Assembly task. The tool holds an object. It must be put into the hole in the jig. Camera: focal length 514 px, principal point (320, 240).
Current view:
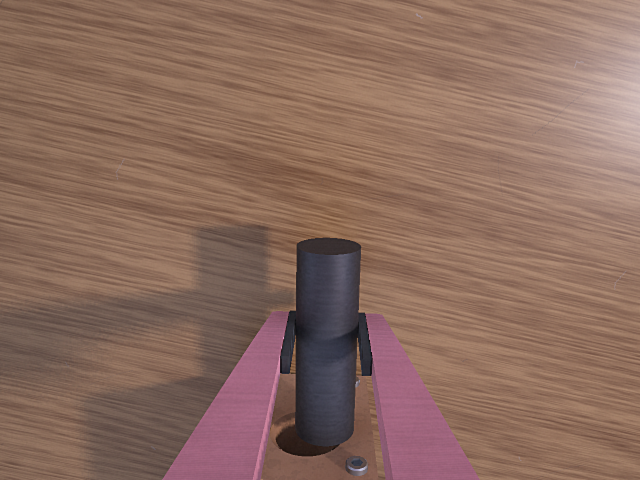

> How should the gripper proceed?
Move the object 5.1 mm to the left. Then push it straight in.
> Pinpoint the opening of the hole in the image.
(307, 432)
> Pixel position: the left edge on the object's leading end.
(295, 426)
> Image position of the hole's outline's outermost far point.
(307, 413)
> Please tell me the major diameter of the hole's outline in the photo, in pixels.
62 px
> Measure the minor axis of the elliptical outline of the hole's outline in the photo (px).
38 px
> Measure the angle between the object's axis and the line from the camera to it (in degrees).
55 degrees
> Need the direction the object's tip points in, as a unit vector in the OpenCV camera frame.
[-0.02, 0.97, 0.25]
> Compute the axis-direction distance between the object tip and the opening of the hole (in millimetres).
1.7 mm
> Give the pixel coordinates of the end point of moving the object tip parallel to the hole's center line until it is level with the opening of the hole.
(324, 432)
